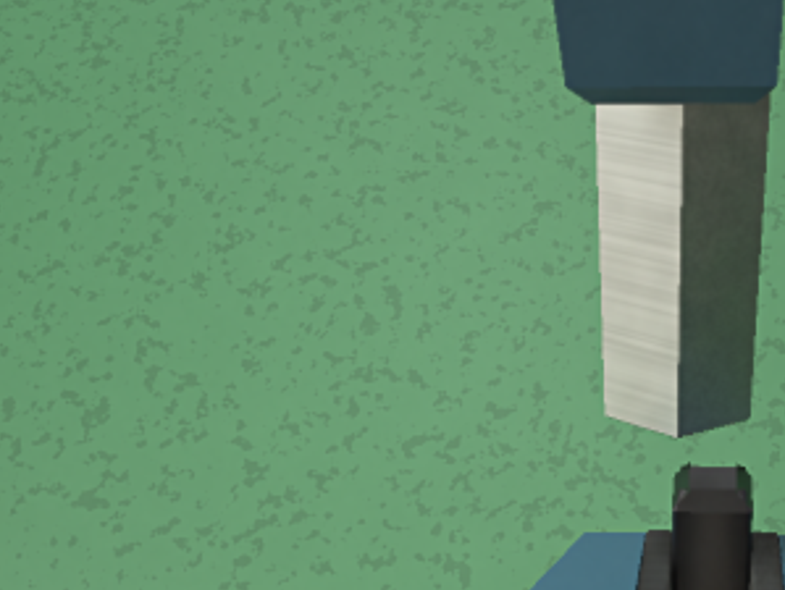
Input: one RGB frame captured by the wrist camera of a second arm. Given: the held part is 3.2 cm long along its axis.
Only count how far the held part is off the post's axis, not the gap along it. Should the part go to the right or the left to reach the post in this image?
The right
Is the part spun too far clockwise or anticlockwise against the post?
clockwise
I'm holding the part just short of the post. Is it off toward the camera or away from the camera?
It's off away from the camera.
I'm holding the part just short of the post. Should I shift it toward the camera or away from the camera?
I should shift it toward the camera.
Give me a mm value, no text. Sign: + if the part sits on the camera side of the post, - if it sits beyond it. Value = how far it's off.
-3
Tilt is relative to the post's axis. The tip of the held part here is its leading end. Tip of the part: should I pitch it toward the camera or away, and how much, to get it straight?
Toward, 2°
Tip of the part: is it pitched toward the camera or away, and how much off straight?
Away, 2°
